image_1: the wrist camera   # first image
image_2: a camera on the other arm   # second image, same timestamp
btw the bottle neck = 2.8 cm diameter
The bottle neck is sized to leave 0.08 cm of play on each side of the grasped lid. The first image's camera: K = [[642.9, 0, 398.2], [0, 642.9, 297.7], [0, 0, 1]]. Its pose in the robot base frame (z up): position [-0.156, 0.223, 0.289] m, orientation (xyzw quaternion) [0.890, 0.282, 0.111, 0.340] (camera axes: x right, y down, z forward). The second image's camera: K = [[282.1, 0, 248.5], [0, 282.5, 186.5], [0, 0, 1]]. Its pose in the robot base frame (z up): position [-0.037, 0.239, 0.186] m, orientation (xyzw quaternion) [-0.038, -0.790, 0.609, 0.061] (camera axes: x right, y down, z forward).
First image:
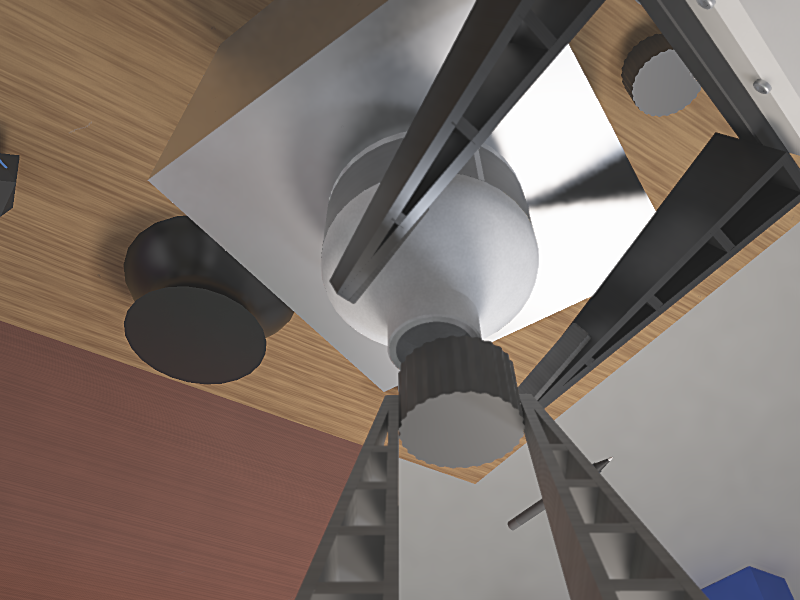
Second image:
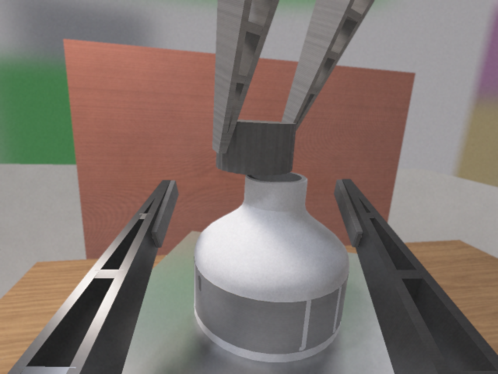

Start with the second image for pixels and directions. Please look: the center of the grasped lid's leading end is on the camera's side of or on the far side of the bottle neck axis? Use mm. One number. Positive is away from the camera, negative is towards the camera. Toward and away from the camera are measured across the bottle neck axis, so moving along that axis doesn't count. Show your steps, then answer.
The second image: leading end at [254, 167], bottle neck at [276, 175]
The first image: leading end at [456, 376], bottle neck at [435, 349]
Let g be the gap along the axis, d the offset away from the second image's camera, and s the offset to the right in the second image
s ≈ -10.3 mm
In the second image it looks 3.2 mm out along the axis: 0.98 g + 0.21 d + 0.01 s = 3.2
In the first image it looks 5.7 mm across the axis (right is positive): -0.79 d - 0.62 s = 5.7
Solving: g = 3.2 mm, d = 0.9 mm
Answer: 0.9

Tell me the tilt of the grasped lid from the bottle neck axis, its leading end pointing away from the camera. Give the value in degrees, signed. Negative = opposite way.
0
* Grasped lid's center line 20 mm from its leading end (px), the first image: [461, 431]
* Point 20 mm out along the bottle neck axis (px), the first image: [438, 403]
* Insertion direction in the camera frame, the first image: [-0.01, -0.67, 0.74]
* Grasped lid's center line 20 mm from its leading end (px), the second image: [256, 122]
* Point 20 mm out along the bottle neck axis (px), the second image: [279, 130]
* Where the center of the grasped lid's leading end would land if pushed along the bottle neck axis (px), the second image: [253, 174]
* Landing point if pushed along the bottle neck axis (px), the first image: [455, 368]

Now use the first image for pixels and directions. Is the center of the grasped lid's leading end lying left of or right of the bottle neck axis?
Right

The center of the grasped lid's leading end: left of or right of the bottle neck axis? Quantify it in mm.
Right, 5.5 mm
